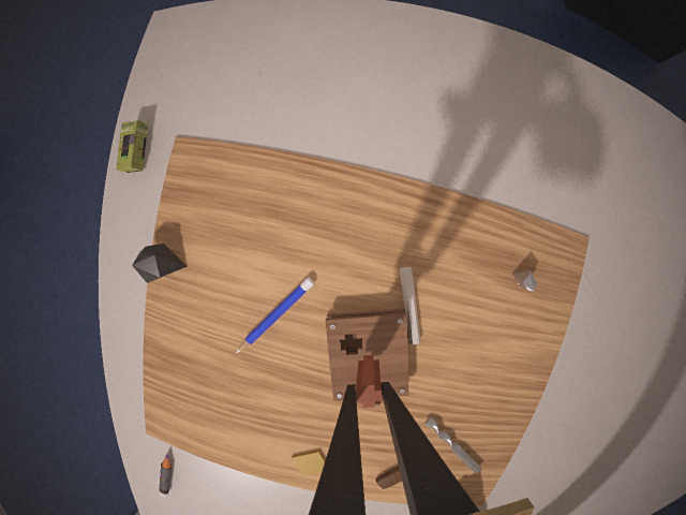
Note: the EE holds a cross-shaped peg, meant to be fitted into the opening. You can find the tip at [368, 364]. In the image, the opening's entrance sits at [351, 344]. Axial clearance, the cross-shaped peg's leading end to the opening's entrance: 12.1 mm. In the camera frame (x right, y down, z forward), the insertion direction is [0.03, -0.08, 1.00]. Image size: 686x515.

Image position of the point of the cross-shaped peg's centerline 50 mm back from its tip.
[368, 393]
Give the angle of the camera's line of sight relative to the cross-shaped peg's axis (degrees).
21 degrees
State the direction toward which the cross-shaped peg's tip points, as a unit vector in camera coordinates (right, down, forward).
[0.08, -0.04, 1.00]
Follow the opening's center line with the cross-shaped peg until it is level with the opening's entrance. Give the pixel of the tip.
[368, 358]
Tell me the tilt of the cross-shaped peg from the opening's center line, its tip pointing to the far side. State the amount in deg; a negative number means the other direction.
2
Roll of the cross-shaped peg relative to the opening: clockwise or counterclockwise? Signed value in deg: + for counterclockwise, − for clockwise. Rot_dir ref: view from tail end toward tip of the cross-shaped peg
-1
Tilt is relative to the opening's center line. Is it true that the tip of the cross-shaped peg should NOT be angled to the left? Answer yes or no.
no
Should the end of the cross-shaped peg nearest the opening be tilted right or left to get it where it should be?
left
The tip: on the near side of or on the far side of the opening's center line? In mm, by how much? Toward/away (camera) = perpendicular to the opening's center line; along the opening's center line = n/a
far side, 12.9 mm
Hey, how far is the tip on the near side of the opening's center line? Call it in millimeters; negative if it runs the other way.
-12.9
